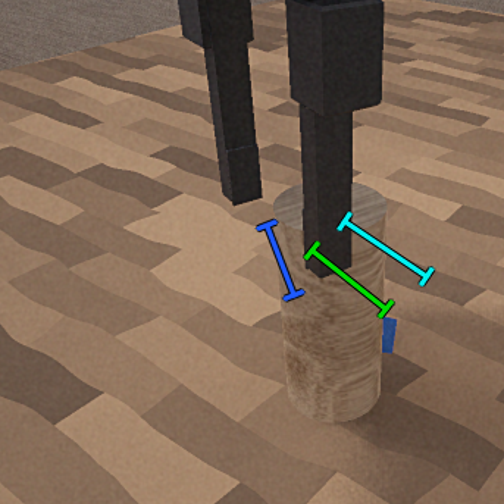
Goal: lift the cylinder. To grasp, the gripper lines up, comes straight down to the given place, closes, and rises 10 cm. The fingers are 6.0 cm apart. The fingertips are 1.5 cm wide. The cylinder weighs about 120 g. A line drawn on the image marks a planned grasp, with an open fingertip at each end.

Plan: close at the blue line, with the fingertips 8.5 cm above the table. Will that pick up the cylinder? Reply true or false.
false
